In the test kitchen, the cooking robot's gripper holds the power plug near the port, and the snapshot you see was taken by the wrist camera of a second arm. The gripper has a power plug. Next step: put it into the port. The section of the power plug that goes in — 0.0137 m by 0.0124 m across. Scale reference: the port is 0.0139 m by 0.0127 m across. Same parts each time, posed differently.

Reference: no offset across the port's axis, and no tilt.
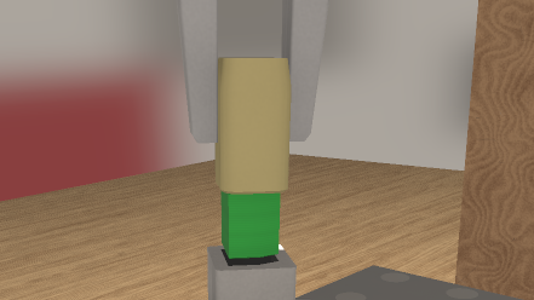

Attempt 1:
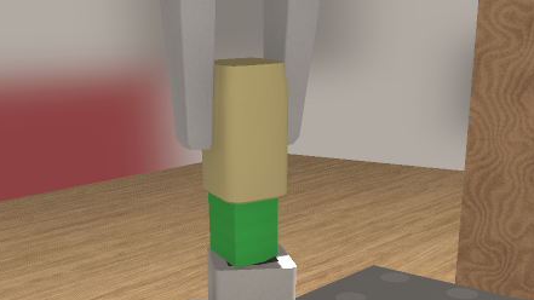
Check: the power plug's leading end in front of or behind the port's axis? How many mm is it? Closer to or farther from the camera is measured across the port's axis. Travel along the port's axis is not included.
1.8 mm in front

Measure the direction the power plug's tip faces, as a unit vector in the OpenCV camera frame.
[0.02, 0.89, 0.45]

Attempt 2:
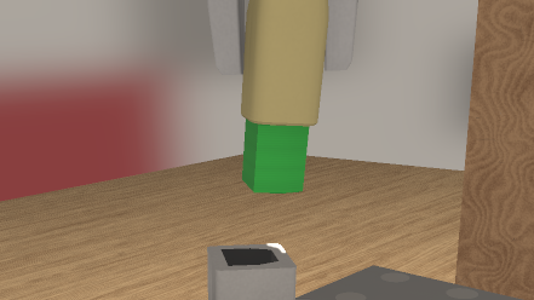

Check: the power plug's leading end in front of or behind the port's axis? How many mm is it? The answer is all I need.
3.4 mm behind

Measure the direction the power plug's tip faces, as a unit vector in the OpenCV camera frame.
[-0.06, 0.92, 0.40]

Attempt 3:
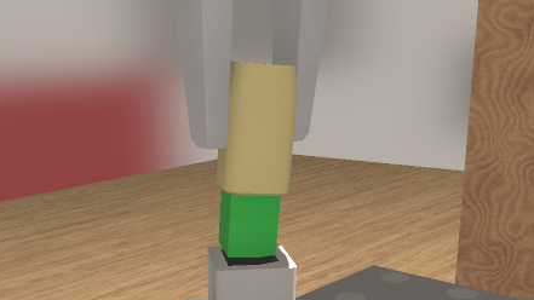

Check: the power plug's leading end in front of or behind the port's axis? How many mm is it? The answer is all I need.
3.7 mm behind

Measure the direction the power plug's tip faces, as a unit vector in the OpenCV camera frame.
[-0.06, 0.93, 0.37]

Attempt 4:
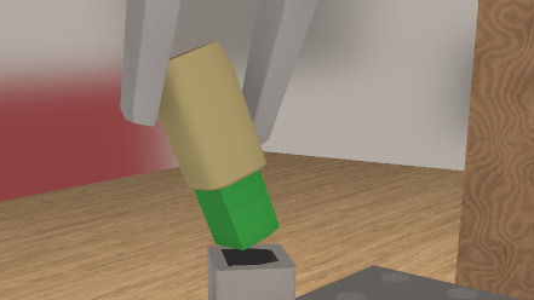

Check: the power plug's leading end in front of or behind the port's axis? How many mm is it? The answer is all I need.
0.0 mm

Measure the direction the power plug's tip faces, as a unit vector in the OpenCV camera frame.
[0.35, 0.85, 0.40]

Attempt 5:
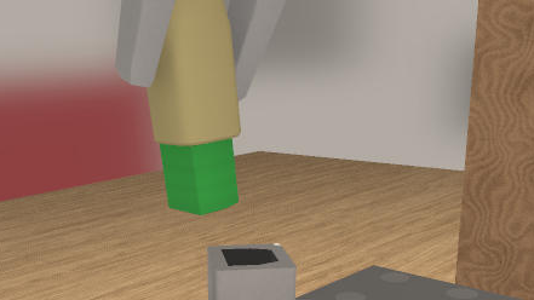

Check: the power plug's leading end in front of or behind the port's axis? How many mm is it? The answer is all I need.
1.3 mm in front

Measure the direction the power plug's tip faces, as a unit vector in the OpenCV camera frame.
[0.10, 0.92, 0.38]

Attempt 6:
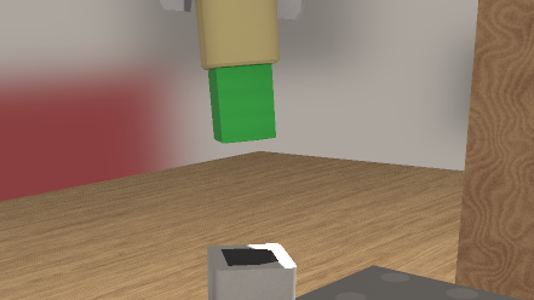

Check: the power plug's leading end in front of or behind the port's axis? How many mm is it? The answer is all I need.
1.6 mm in front

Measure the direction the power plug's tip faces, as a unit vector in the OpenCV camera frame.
[0.08, 0.94, 0.33]

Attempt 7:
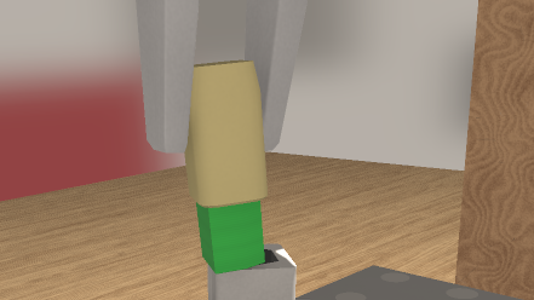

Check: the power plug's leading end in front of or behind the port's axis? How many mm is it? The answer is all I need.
6.6 mm in front

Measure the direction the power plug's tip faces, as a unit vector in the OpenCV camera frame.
[0.09, 0.91, 0.40]
